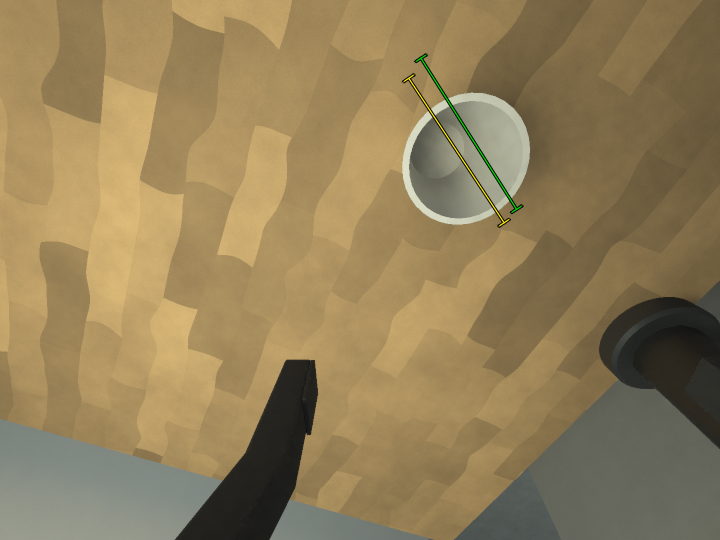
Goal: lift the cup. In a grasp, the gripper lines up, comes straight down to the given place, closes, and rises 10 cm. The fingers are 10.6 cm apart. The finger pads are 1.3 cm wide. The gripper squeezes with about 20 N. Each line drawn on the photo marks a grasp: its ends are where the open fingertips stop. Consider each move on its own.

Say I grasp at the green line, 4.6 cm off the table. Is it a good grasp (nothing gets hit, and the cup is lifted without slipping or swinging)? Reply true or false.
true

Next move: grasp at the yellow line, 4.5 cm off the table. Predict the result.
It's held firmly, and lifts cleanly.
